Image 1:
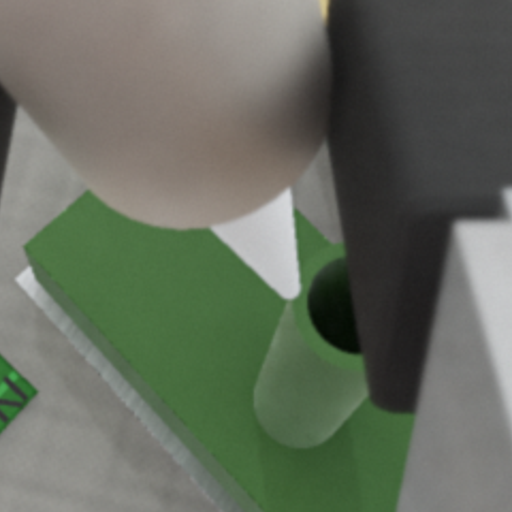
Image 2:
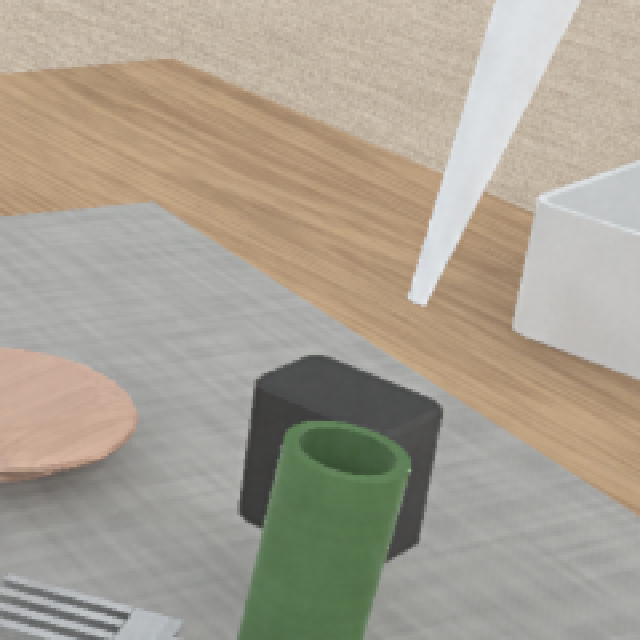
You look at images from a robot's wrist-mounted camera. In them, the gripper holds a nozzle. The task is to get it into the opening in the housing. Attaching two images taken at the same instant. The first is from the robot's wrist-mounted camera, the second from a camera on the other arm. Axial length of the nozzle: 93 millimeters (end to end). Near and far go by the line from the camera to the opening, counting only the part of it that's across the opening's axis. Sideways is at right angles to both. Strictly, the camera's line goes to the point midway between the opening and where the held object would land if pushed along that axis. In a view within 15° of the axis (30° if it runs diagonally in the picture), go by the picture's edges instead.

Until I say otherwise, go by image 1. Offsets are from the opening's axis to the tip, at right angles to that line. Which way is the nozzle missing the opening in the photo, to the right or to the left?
It's missing it to the left.
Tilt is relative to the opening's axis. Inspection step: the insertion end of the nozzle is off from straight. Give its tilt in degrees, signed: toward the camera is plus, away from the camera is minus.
-6.2°
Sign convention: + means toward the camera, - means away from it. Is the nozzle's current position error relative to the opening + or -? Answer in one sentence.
The error is +.
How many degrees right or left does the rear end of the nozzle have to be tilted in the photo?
10.9° right.
